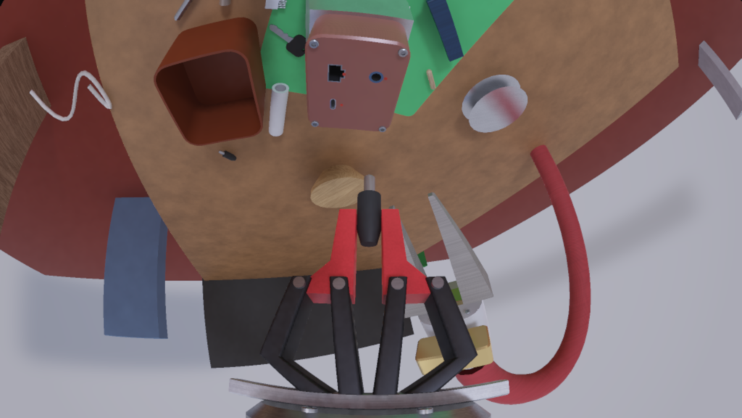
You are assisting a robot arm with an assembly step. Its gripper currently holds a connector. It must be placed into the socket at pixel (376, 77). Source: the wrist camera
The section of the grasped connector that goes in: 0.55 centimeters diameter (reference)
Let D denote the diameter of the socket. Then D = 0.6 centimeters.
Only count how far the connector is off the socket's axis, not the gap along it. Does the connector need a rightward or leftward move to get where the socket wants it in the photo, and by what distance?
Rightward, 4 mm
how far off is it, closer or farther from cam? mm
farther, 15 mm
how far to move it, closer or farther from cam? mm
closer, 15 mm
